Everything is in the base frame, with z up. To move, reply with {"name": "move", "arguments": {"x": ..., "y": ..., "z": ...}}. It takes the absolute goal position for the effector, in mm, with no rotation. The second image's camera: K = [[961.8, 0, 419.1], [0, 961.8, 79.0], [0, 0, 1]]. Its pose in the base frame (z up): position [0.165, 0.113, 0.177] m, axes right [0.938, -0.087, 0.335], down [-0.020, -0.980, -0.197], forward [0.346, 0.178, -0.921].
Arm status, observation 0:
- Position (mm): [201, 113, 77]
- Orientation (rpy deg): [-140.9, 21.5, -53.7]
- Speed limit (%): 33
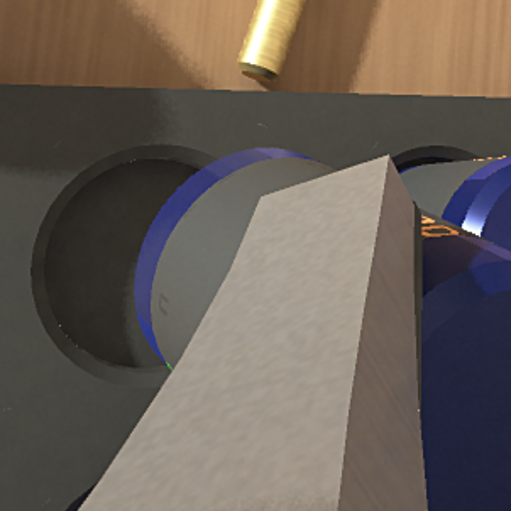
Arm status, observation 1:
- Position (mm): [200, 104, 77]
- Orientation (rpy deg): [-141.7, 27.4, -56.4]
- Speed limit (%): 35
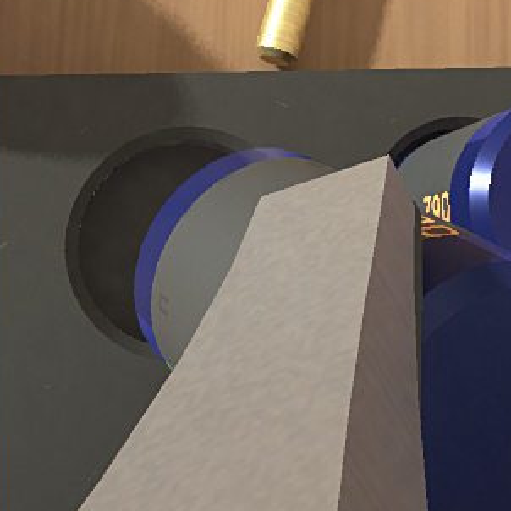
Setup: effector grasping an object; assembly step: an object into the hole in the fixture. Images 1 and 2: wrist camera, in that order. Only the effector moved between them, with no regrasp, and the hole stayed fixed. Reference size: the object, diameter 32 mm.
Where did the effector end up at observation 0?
[201, 113, 77]
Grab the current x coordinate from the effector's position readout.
200 mm
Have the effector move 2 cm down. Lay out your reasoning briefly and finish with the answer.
Now at [200, 104, 77]
Move by [0, 0, -20]
x: 200 + 0 = 200
y: 104 + 0 = 104
z: 77 - 20 = 57
Answer: {"name": "move", "arguments": {"x": 200, "y": 104, "z": 57}}
